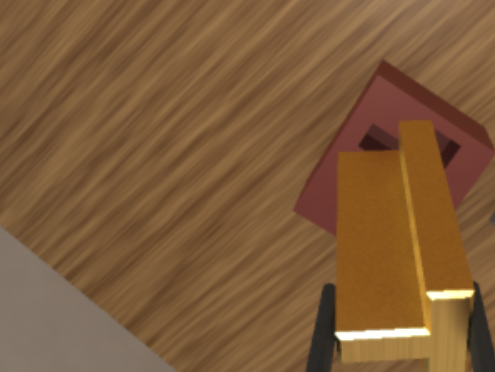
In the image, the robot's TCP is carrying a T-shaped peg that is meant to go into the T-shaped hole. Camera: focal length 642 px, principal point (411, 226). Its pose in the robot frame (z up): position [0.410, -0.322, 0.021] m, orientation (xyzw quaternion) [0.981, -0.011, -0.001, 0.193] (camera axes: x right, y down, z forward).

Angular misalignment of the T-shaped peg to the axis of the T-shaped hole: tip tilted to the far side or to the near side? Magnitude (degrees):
near side, 12°
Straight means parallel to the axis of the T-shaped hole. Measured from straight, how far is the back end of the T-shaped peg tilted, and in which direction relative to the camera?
12°, away from the camera
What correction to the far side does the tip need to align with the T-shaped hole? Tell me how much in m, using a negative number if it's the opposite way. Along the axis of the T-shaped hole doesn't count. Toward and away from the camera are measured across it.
0.0037
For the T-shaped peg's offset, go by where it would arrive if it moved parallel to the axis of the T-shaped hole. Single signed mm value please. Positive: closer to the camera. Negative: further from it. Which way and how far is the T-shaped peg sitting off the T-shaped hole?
3.7
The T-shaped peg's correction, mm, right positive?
6.6 mm
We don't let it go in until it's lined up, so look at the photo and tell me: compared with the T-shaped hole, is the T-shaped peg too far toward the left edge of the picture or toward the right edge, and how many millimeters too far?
Toward the left edge, 6.6 mm
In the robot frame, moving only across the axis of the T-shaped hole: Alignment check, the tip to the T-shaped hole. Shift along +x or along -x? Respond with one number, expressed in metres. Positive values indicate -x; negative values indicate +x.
-0.0061
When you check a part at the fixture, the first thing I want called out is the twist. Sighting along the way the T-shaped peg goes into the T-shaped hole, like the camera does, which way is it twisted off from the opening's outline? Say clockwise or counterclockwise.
counterclockwise
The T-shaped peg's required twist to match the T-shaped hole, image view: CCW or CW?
CW
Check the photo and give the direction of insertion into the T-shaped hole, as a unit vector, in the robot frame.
[0.00, 0.00, -1.00]
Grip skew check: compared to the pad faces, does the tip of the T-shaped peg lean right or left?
left
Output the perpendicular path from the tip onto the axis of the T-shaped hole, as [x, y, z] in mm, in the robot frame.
[6.1, -4.5, 0.0]
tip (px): (384, 161)
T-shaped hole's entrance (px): (401, 157)
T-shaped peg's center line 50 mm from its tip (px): (392, 238)
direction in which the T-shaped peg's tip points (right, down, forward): [-0.09, -0.57, 0.81]
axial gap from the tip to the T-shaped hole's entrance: 0.0199 m
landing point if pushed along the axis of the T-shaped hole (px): (386, 147)
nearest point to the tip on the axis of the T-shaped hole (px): (400, 172)
